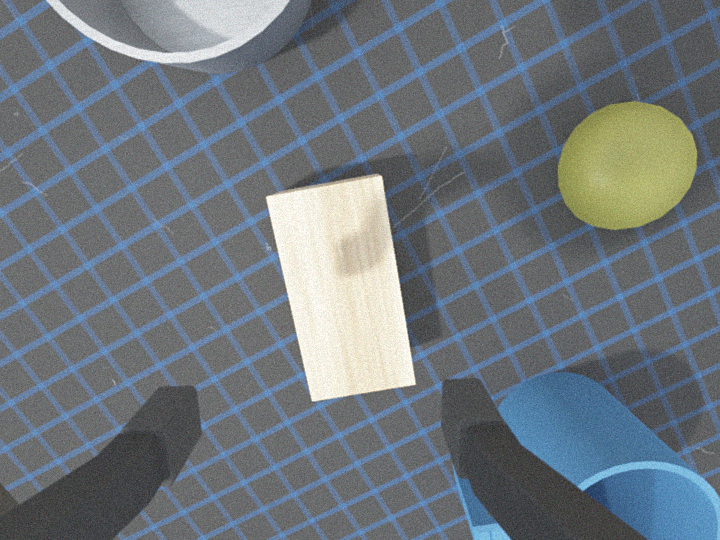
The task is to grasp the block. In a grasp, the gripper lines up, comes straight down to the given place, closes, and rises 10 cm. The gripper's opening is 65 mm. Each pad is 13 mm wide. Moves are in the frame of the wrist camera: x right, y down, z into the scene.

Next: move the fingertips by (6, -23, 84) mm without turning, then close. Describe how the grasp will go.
The fingers miss it, and close on air.

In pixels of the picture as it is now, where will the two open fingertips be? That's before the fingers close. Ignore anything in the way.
(278, 303) and (419, 299)

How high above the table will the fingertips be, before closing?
49 mm
